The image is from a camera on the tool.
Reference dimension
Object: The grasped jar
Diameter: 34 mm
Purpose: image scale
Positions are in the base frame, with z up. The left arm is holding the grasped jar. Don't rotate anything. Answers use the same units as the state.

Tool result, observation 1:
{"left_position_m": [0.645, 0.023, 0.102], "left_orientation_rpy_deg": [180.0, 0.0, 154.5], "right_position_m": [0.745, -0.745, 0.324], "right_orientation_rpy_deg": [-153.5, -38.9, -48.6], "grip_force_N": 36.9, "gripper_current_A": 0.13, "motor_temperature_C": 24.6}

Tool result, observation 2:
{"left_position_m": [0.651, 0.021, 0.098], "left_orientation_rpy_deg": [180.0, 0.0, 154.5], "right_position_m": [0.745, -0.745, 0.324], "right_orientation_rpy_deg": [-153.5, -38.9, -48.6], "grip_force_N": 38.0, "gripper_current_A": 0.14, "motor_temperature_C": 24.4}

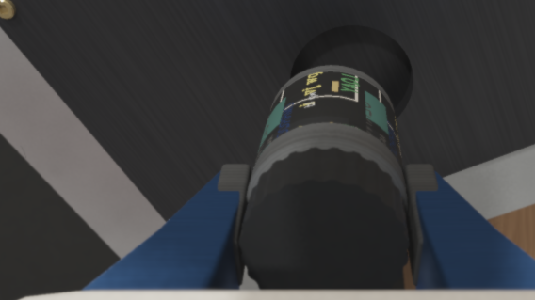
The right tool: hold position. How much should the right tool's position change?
[0.000, 0.000, 0.000]

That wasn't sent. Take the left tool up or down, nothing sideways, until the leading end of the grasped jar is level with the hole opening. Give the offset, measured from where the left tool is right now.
[0.000, 0.000, -0.021]

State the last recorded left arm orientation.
[180.0, 0.0, 154.5]
